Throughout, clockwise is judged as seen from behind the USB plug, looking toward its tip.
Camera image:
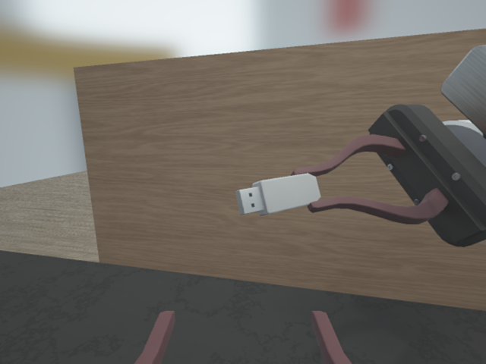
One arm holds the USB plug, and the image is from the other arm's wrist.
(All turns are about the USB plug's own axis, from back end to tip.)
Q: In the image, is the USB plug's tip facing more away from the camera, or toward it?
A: toward
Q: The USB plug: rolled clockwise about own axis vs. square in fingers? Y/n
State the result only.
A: no
